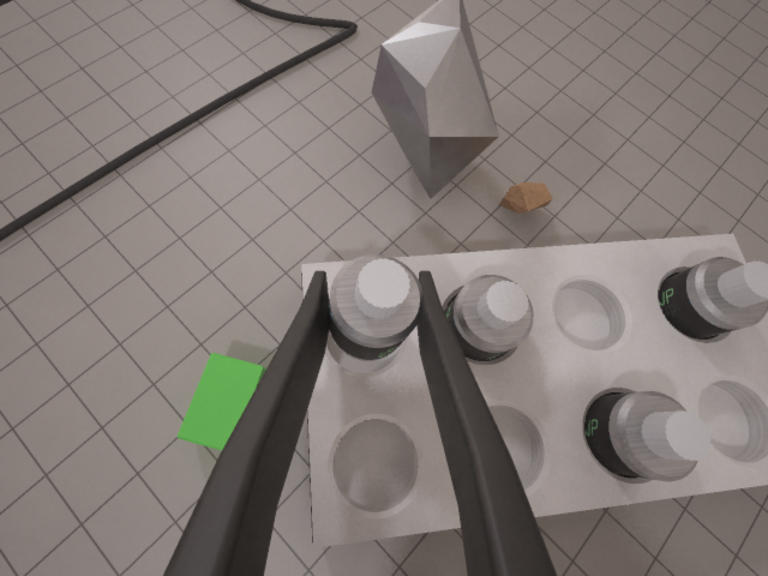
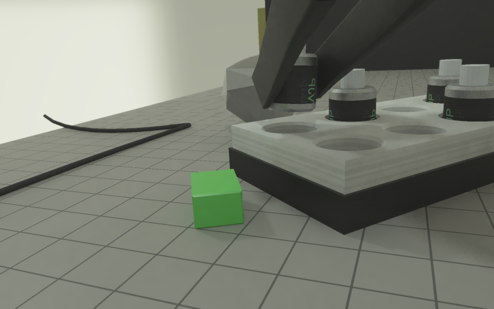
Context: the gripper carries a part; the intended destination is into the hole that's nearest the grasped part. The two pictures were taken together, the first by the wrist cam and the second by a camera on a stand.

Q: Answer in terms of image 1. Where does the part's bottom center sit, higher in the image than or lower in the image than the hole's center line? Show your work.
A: Bottom at [367, 323], hole at [364, 333]
Gap along the axis ≈ 10.9 mm
Pushed straight in, it lands at [366, 329]
Its miss has a component of 3.7 px toward the top of the picture
Scale that way ≈ 2.26 px/mm
Offset = 3.7 / 2.26 = 1.6 mm
Final answer: higher

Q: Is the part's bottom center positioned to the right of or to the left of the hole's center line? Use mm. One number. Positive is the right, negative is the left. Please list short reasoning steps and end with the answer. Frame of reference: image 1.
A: Bottom at [367, 323], hole at [364, 333]
Gap along the axis ≈ 10.9 mm
Pushed straight in, it lands at [366, 329]
Its miss has a component of 2.2 px to the right
Scale that way ≈ 2.31 px/mm
Offset = 2.2 / 2.31 = 1.0 mm
Final answer: 1.0

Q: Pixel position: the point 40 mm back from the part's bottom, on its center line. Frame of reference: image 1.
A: [381, 290]

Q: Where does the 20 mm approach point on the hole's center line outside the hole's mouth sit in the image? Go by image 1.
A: [365, 321]

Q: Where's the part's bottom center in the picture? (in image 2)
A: [290, 109]

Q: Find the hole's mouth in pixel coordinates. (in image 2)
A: [290, 127]

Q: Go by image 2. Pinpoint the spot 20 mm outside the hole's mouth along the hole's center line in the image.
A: [289, 95]

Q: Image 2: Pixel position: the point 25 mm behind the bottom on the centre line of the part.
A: [291, 69]

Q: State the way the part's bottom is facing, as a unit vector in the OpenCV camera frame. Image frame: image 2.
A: [-0.02, 0.98, 0.22]

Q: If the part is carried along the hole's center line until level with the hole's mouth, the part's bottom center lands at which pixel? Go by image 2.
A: [290, 126]

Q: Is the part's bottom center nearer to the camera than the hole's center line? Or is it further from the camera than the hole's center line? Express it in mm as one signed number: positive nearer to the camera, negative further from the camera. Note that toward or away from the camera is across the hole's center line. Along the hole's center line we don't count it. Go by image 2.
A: -1.9

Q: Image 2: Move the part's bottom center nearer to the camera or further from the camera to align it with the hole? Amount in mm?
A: nearer, 1.9 mm
